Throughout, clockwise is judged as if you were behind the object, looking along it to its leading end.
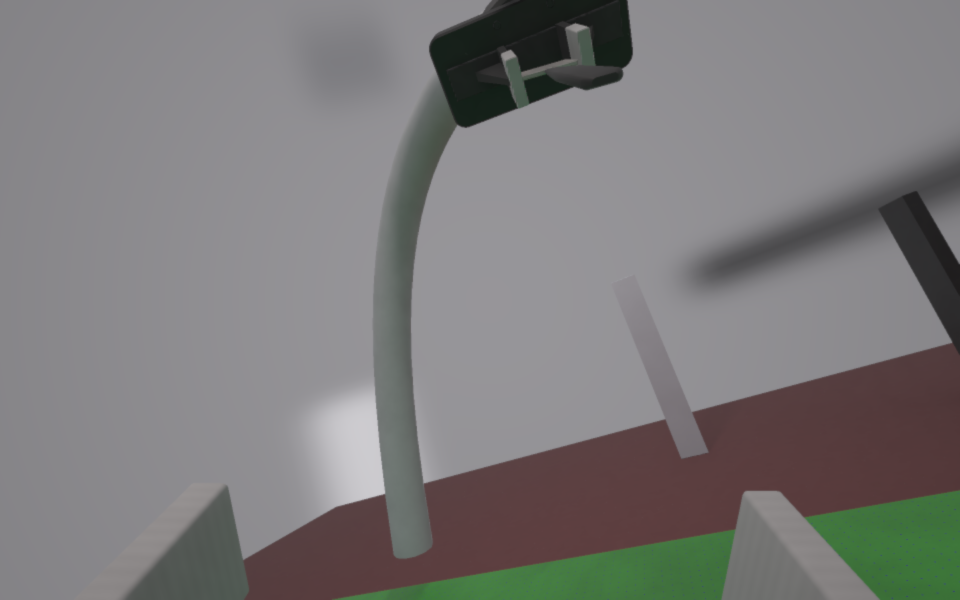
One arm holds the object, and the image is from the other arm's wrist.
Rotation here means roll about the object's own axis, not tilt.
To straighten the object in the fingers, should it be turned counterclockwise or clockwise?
clockwise
